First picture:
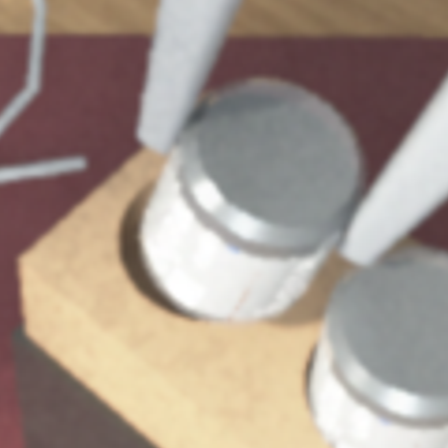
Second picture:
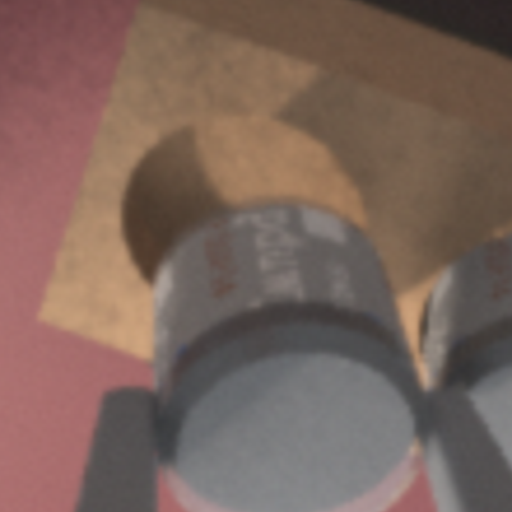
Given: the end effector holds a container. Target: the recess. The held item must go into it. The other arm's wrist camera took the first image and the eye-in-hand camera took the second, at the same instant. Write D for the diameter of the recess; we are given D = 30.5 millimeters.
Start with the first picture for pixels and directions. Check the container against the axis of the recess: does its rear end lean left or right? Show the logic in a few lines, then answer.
Leading end at [223, 251]
30 mm back along its center line: [275, 158]
If it were straight, that would be at [235, 145]
The difference has a component of 41.9 px right
At about 6.91 px/mm, that's 41.9 / 6.91 = 6.1 mm
Its rear end leans asin(6.1 / 30) = 12° that way, so its leading end points left
=> Right
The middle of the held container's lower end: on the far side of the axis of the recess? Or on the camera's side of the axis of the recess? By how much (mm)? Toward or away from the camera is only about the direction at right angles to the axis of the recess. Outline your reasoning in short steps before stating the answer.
The first picture: leading end at [223, 251], recess at [208, 240]
The second picture: leading end at [269, 291], recess at [242, 228]
Let g be the gap along the axis, d the offset away from the first picture's camera, and s the offset to the right in the first picture
s ≈ 2.6 mm
In the first picture it looks -1.5 mm out along the axis: 0.52 g + 0.86 d - 0.01 s = -1.5
In the second picture it looks 6.6 mm out along the axis: 0.51 g - 0.75 d - 0.43 s = 6.6
Solving: g = 6.7 mm, d = -5.8 mm
=> Camera's side, 5.8 mm
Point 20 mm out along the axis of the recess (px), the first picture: [214, 174]
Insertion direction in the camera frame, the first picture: [-0.04, 0.59, 0.81]
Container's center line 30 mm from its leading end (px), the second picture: [295, 443]
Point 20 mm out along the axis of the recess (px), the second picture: [218, 317]
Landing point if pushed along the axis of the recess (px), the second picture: [275, 263]
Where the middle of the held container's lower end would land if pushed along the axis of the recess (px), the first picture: [221, 272]
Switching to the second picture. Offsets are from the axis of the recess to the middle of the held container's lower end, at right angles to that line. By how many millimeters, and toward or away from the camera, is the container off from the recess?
3.9 mm away from the camera.
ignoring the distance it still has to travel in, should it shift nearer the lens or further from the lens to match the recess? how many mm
nearer the lens, 3.9 mm
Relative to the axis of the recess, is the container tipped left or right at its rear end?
Right
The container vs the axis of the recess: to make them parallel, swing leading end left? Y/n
No
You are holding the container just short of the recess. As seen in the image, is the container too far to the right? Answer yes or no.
Yes
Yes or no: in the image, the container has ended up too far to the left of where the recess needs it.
No
